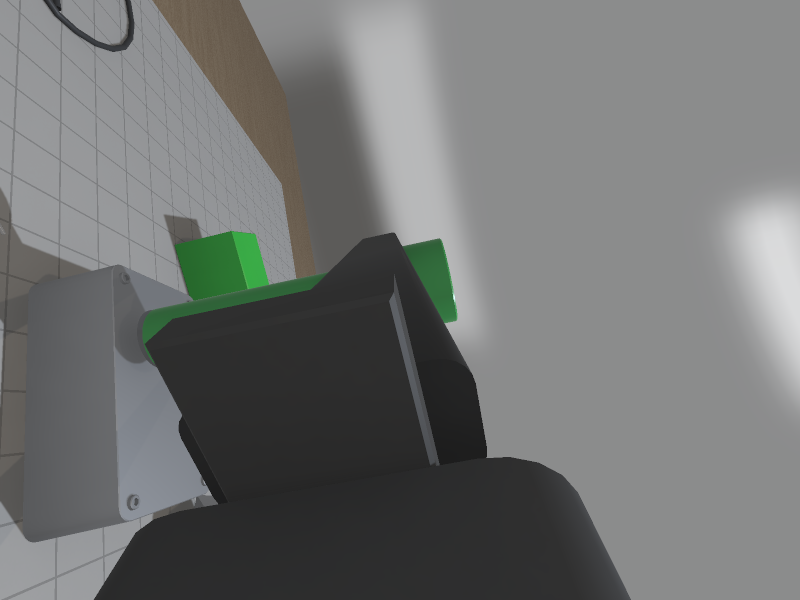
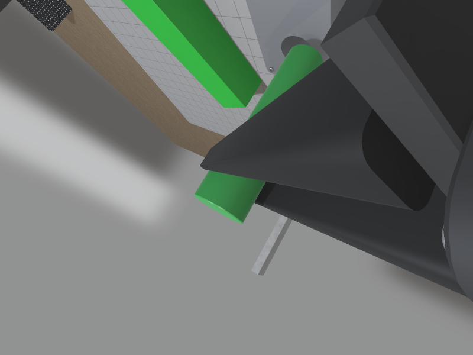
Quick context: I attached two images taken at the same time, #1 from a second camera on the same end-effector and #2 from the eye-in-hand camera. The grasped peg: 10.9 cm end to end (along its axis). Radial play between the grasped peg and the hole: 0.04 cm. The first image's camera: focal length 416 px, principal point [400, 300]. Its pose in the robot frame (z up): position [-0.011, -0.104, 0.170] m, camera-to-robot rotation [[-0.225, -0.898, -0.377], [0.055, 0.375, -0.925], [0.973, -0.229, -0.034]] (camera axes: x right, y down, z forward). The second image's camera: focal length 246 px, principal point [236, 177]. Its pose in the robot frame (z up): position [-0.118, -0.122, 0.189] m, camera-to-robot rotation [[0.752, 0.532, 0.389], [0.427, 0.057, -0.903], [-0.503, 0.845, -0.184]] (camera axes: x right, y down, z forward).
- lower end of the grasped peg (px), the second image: [305, 60]
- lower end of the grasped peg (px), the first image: [164, 338]
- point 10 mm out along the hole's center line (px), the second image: [290, 62]
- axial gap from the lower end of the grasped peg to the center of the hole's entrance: 10.1 mm
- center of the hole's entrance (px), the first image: [157, 338]
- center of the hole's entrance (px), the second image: [297, 51]
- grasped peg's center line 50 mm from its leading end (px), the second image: [268, 122]
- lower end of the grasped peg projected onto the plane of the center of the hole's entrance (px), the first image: [138, 344]
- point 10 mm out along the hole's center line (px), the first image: [181, 333]

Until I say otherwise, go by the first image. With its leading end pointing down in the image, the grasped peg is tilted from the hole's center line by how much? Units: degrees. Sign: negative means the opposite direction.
-1
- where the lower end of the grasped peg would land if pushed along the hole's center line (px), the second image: [312, 48]
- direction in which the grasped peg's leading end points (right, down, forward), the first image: [-0.98, 0.20, 0.07]

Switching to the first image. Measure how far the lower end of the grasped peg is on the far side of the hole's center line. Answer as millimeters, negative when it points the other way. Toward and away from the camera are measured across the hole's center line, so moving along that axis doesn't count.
-12.0

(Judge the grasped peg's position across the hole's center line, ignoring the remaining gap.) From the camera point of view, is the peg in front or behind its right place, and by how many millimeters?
In front, 12.0 mm

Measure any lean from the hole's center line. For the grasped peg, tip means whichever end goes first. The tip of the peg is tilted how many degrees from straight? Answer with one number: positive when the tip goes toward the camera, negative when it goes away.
-2°

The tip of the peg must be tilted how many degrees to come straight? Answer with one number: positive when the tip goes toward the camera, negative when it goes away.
+2°
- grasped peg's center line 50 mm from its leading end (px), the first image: [291, 312]

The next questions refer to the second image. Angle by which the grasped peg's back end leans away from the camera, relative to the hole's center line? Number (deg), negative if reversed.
-3

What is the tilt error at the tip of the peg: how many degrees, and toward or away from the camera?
3° away from the camera

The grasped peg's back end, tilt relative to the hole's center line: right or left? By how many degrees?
0°

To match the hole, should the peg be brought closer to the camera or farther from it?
Farther
